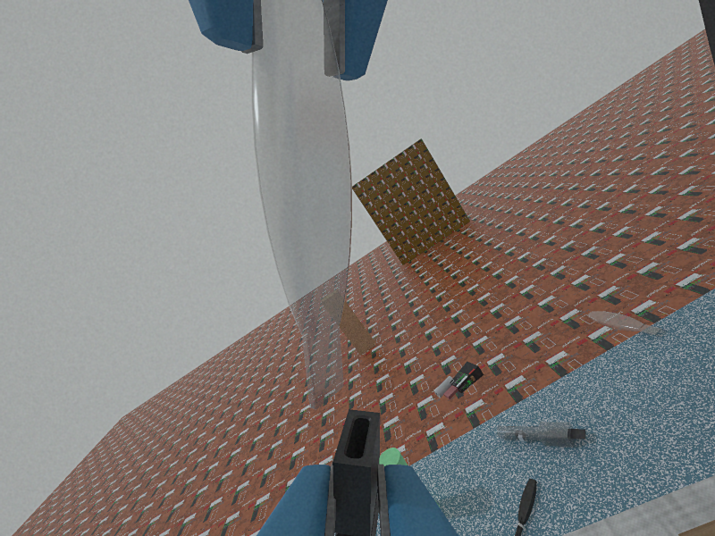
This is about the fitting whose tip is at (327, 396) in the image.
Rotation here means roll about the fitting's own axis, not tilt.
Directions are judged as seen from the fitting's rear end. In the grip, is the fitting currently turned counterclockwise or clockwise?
counterclockwise
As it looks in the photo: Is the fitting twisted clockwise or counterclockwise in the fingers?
counterclockwise
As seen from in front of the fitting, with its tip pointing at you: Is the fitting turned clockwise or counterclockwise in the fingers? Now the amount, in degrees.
clockwise, 7°
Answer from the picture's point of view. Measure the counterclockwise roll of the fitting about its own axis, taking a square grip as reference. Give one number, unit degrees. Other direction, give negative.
7
